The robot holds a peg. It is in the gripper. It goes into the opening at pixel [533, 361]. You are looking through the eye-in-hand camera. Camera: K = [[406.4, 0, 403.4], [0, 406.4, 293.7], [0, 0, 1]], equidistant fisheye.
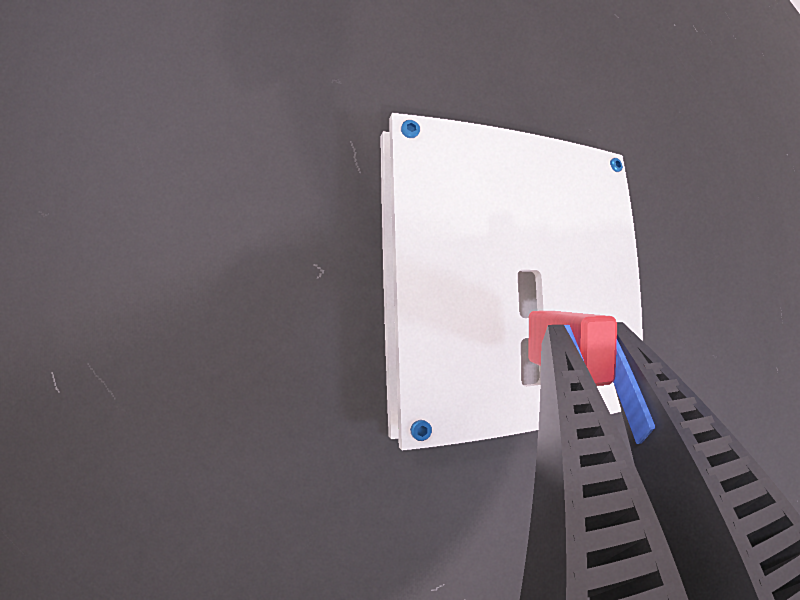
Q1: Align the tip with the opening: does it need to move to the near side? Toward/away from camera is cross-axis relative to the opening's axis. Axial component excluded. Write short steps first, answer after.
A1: Tip at [541, 336], opening at [533, 361]
Gap along the axis ≈ 10.5 mm
Pushed straight in, it lands at [522, 336]
Its miss has a component of 12.7 px to the near side
Scale that way ≈ 2.66 px/mm
Offset = 12.7 / 2.66 = 4.8 mm
=> No
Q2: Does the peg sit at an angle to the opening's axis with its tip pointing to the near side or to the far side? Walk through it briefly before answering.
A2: If it were straight, the peg would be seen about 35° from end-on
It's seen about 21° from end-on
Its back end leans 35 - 21 = 14° to the near side, so its tip points to the far side
=> Far side
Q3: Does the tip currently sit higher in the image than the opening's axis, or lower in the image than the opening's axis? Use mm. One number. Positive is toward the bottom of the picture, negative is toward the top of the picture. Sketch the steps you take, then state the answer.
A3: Tip at [541, 336], opening at [533, 361]
Gap along the axis ≈ 10.5 mm
Pushed straight in, it lands at [522, 336]
Its miss has a component of 25.2 px toward the top of the picture
Scale that way ≈ 3.21 px/mm
Offset = 25.2 / 3.21 = 7.9 mm
=> -7.9
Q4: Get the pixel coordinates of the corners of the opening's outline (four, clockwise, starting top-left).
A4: [520, 338], [544, 336], [545, 384], [521, 387]
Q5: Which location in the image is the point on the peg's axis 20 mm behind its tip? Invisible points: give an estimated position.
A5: [569, 343]
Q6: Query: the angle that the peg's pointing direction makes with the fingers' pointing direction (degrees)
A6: 42
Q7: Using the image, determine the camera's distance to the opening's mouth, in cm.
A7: 13.0 cm
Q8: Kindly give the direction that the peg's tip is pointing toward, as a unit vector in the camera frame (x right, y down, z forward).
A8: [-0.02, 0.01, 1.00]
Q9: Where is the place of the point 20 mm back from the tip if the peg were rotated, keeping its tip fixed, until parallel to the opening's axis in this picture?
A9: [587, 335]
